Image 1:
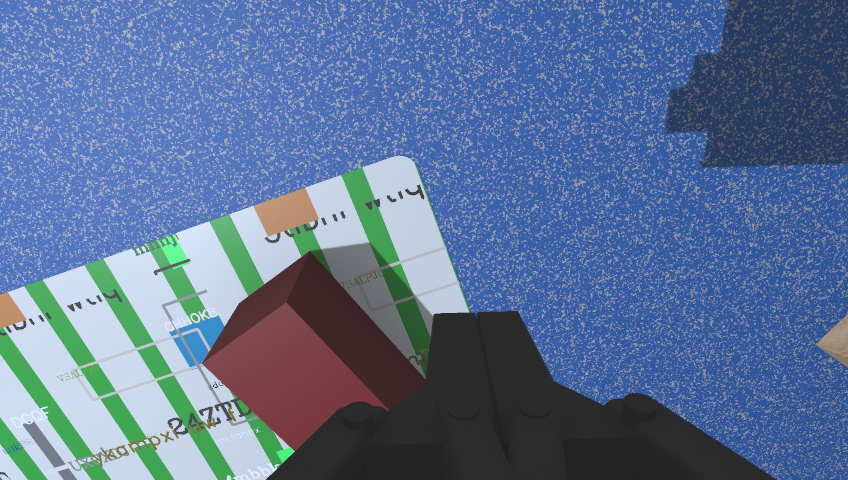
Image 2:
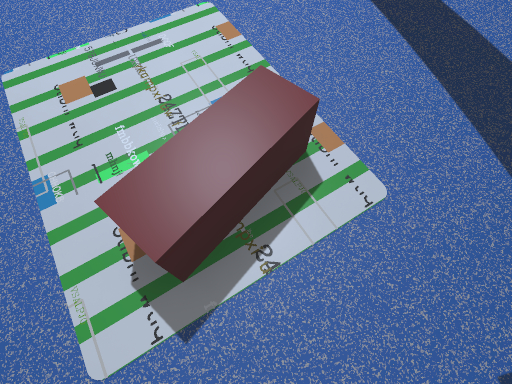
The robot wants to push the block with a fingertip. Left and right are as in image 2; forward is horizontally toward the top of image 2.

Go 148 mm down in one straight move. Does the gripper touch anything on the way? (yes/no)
no
